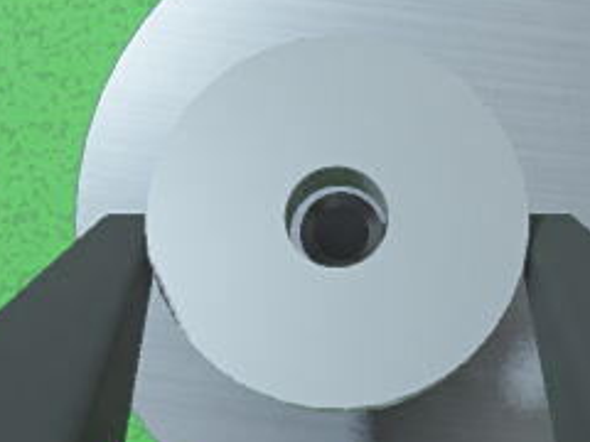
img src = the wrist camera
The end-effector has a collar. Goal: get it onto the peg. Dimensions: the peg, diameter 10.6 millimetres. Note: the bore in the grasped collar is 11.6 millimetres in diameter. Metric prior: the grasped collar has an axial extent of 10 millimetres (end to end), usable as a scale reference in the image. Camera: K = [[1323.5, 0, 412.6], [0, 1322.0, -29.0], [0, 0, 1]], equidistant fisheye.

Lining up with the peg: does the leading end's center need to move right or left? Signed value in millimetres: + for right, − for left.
0
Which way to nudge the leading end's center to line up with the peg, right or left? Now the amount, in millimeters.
0 mm
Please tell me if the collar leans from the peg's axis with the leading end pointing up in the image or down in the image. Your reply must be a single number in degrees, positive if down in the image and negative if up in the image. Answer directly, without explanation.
+12
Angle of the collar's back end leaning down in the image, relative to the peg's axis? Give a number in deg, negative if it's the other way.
-12
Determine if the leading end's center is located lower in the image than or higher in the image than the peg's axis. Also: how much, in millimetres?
0 mm
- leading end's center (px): [339, 233]
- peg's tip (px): [341, 233]
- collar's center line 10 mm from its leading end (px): [336, 217]
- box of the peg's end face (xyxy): [313, 205, 369, 260]
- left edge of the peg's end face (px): [313, 232]
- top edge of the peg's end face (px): [341, 205]
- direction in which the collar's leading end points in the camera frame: [-0.02, 0.37, 0.93]
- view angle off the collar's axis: 11 degrees
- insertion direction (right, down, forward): [-0.06, 0.18, 0.98]
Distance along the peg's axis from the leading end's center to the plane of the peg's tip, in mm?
Can't tell exactly from nearly end-on: about 3 to 21 mm. A look from the side would help.
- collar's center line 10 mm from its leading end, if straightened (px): [339, 235]
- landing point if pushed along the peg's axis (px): [339, 232]
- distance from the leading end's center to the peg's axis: 0 mm
